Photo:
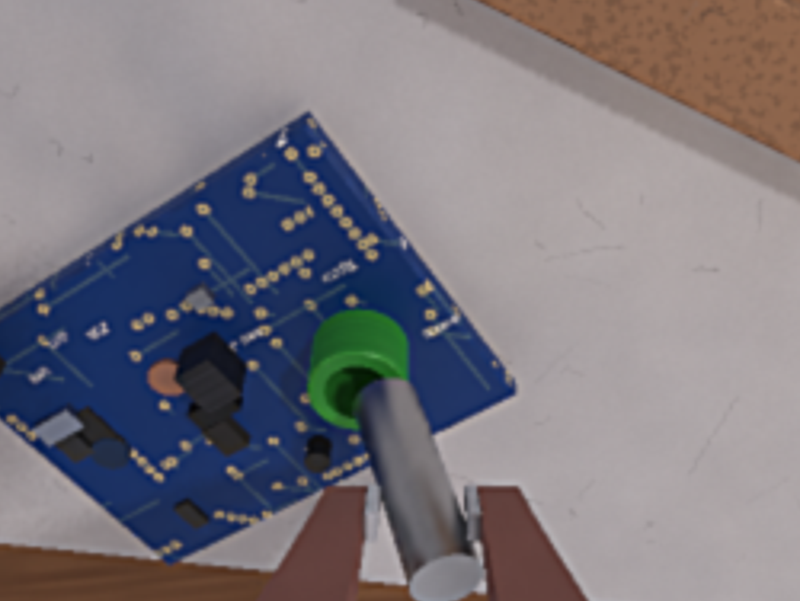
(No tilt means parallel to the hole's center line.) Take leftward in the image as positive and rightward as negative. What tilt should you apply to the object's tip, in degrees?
-15°

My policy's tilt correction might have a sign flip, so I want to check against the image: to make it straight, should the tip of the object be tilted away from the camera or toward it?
The tip should be tilted away from the camera.

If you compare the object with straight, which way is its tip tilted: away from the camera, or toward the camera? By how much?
Toward the camera, 3 degrees

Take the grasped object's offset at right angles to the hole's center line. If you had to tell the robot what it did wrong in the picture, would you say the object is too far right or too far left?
I'd say it's too far right.

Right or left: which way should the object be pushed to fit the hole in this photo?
It should be pushed to the left.

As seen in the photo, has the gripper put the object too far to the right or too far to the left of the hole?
It has put it too far to the right.
